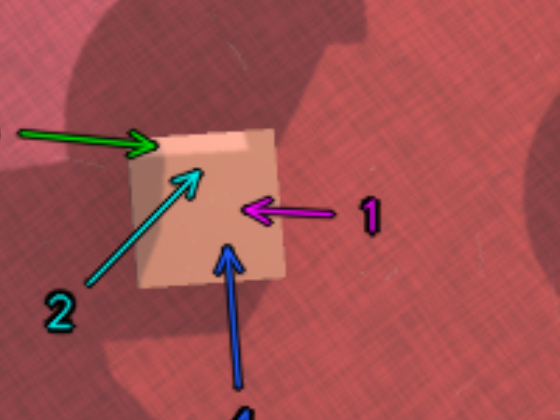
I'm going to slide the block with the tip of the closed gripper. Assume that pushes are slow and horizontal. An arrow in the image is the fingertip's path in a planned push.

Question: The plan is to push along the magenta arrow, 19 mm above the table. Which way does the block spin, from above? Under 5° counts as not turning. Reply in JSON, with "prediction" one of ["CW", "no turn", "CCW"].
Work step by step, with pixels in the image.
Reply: The push goes from (331, 214) to (246, 210).
In the image, it goes mostly left.
The center of mass is at (202, 211).
The push's line passes through the center of mass.
Pushing left, through the center of mass, slides it with almost no turn.
Answer: {"prediction": "no turn"}
